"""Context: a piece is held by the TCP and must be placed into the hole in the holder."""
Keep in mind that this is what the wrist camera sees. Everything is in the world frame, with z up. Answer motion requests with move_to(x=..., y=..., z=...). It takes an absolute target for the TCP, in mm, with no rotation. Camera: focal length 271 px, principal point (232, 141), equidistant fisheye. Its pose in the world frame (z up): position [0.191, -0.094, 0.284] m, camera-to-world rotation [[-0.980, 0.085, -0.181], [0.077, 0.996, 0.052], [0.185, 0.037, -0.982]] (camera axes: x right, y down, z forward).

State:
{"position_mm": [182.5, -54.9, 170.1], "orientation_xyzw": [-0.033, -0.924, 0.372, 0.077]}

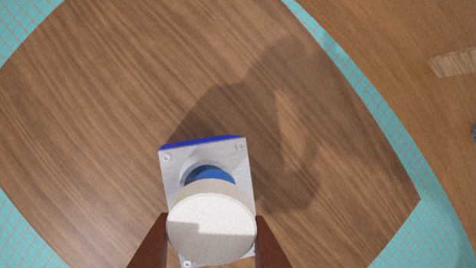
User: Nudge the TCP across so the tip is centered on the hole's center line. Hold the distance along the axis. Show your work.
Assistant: Now at [182.5, -54.9, 170.1]
Move by [2.9, 1.3, 0.0]
x: 182.5 + 2.9 = 185.4
y: -54.9 + 1.3 = -53.6
z: 170.1 + 0.0 = 170.1
Answer: move_to(x=185.4, y=-53.6, z=170.1)
